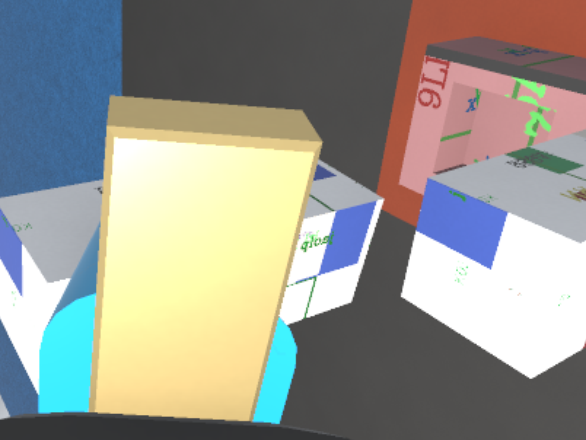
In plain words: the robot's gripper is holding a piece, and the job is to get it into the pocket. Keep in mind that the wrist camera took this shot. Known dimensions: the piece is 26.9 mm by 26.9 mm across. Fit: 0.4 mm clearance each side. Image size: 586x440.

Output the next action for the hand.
Swing the piece's tail end 2° down in the image, pivoting on its tip. Roll it 5° counterclockwise, as seen from its tail end. Move the piece 0.63 cm up in the image and 0.37 cm towards the camera. Then guide it straight in.
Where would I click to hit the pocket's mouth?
(488, 144)
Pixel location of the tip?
(323, 221)
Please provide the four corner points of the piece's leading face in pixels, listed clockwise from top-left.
(295, 145), (384, 198), (351, 302), (274, 239)
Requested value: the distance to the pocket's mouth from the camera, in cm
19.0 cm
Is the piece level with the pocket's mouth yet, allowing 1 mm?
no
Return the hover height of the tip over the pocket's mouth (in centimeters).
5.90 cm
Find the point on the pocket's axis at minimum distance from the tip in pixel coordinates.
(324, 192)
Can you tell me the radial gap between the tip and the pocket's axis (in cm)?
0.73 cm
